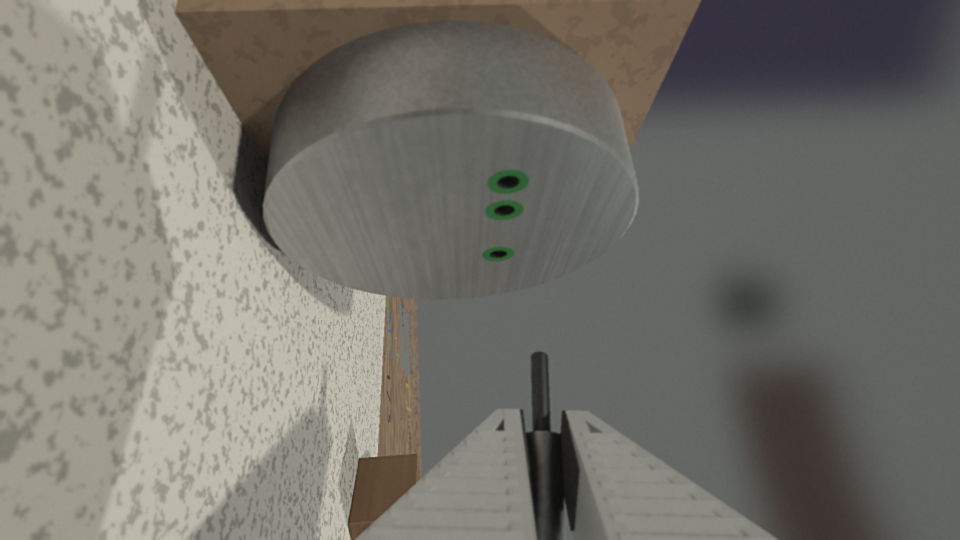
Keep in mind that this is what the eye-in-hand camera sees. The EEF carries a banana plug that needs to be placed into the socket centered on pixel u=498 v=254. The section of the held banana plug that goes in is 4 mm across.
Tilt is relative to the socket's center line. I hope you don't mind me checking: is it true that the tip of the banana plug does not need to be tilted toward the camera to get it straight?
No
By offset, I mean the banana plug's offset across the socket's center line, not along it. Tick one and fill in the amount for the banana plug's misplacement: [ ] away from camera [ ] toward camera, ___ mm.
Toward camera, 4.0 mm
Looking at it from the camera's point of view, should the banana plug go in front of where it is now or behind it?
behind
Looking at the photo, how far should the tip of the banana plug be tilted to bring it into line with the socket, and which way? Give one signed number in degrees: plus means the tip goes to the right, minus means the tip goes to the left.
-5°
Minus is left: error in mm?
7.3 mm
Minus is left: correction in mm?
-7.3 mm
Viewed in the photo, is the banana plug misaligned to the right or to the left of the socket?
Right
